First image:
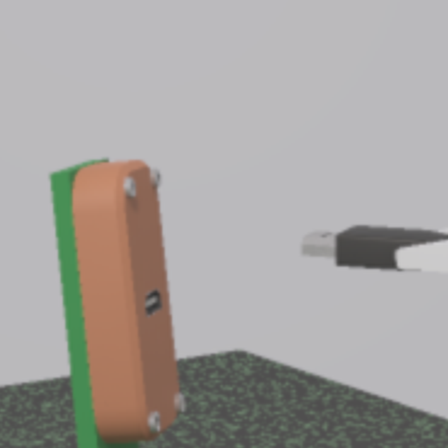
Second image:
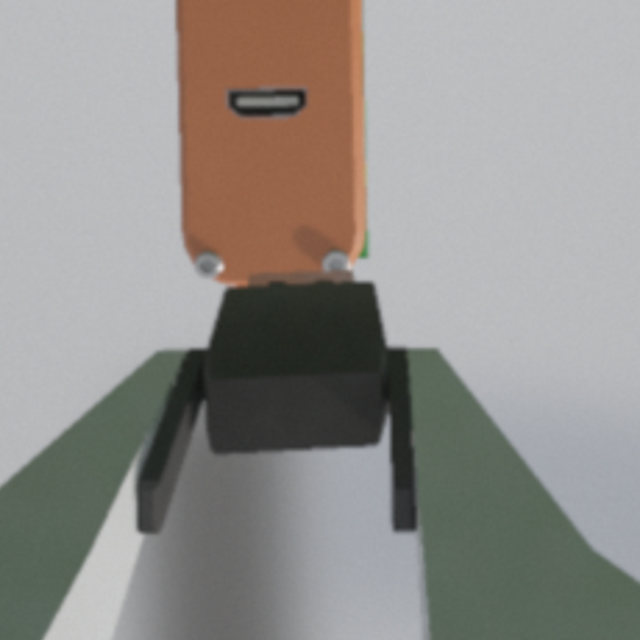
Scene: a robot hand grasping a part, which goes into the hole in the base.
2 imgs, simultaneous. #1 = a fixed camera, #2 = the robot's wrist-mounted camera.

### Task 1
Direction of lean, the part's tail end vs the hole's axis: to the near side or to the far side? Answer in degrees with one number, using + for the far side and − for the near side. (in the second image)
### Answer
-9
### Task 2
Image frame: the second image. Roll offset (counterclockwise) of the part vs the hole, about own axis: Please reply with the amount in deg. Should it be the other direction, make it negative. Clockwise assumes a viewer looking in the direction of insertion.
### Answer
0
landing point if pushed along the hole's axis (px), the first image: (136, 255)
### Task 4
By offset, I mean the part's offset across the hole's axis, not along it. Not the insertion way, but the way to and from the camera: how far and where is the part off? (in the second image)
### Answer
9.3 mm too far from the camera
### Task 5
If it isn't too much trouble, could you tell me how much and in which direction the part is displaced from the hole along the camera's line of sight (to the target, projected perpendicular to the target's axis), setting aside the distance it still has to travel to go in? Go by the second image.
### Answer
9.3 mm away from the camera
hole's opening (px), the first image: (153, 301)
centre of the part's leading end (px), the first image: (308, 242)
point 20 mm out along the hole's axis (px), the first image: (229, 296)
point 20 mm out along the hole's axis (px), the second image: (251, 137)
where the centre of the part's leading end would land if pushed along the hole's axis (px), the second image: (322, 171)
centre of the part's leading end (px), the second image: (301, 288)
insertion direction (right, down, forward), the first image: [-0.96, 0.11, 0.27]
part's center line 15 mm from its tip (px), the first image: (368, 246)
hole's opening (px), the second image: (266, 102)
